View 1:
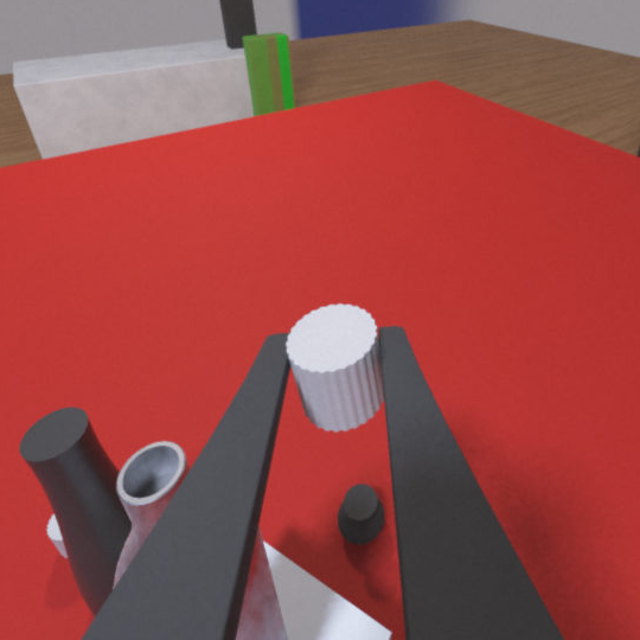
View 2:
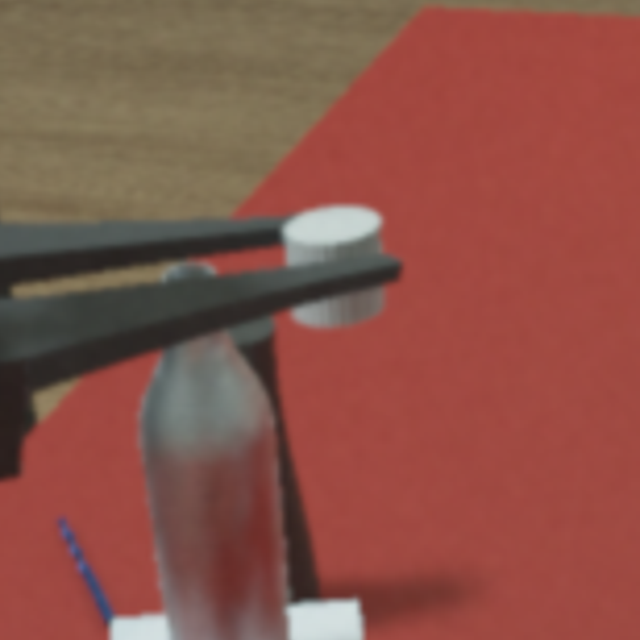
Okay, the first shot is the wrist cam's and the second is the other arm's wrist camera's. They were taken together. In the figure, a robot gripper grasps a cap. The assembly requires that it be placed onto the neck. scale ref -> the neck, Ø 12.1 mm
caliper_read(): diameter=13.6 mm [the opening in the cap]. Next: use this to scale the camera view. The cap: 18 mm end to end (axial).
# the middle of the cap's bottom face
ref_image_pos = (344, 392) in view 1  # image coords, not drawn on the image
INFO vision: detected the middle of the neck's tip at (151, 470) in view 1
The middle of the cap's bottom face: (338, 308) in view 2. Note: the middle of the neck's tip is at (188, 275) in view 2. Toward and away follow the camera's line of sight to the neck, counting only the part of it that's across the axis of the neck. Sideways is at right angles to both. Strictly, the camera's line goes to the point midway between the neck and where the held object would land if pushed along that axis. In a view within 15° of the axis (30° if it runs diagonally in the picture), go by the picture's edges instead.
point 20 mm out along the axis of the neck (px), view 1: (123, 404)
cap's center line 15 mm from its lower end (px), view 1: (333, 344)
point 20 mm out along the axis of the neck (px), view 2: (178, 190)
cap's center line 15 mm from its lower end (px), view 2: (333, 237)
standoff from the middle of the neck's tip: 2.2 mm
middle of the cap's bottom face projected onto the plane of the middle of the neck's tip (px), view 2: (339, 317)
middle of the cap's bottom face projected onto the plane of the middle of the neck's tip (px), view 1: (344, 399)
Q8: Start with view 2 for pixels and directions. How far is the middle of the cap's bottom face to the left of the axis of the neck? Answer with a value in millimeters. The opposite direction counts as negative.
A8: -30.7
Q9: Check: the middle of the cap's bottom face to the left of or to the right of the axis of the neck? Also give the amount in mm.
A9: right, 30.7 mm
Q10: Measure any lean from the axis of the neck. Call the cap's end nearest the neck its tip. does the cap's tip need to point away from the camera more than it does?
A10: yes
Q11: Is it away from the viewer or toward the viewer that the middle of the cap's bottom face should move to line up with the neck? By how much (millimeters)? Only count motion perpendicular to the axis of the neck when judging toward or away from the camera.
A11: away, 24.3 mm
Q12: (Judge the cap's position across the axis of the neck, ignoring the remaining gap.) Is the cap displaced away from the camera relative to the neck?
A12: No
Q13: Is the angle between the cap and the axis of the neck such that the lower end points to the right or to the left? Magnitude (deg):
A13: right, 1°
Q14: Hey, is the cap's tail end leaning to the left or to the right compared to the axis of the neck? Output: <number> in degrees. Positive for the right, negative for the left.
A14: -1
